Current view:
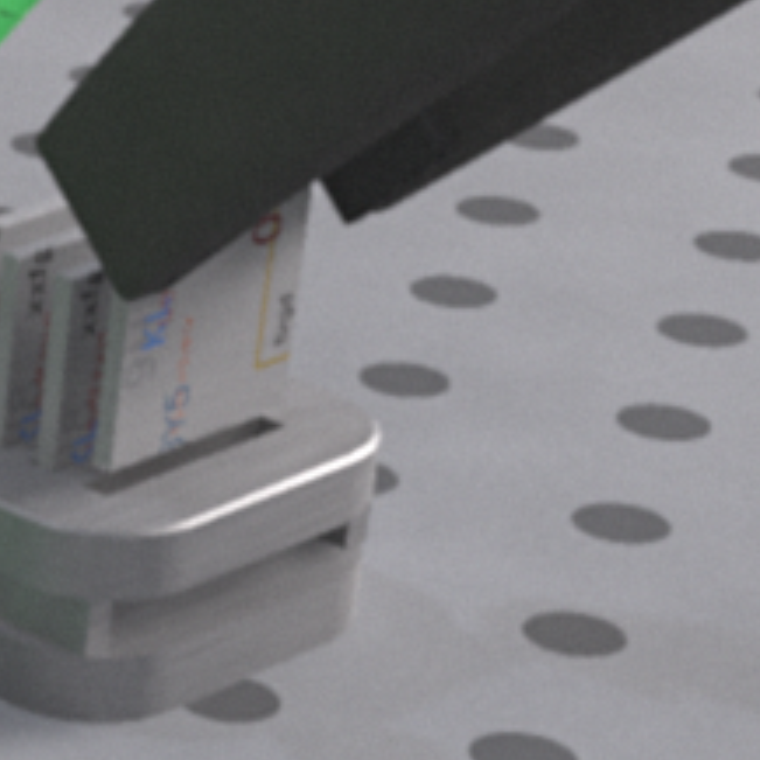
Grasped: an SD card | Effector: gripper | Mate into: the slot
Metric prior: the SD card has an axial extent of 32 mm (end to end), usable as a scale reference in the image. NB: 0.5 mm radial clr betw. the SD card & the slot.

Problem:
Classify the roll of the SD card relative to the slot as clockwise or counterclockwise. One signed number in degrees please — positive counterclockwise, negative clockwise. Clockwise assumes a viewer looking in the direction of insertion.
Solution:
0
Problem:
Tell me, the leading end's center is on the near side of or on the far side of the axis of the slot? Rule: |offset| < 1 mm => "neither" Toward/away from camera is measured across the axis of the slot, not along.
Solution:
neither
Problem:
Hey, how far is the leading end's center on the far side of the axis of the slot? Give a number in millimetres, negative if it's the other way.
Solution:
0
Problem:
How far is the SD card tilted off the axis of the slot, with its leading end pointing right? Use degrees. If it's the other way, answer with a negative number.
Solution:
0
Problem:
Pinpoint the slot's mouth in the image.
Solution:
[184, 455]
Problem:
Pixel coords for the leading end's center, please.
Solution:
[189, 435]
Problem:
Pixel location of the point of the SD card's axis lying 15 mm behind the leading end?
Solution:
[207, 287]
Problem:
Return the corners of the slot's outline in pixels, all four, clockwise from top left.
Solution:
[80, 484], [260, 415], [286, 425], [106, 496]
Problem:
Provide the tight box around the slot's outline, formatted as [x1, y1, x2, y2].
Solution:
[80, 415, 286, 496]
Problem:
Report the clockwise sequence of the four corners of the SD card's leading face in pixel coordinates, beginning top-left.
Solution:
[92, 465], [265, 398], [283, 405], [110, 473]
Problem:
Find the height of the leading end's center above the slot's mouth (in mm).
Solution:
2 mm
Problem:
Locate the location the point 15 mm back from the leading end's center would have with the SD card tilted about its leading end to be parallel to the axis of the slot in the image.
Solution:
[207, 287]
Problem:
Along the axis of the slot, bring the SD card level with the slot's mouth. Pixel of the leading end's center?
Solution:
[186, 455]
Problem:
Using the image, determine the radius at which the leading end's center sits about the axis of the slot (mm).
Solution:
0 mm
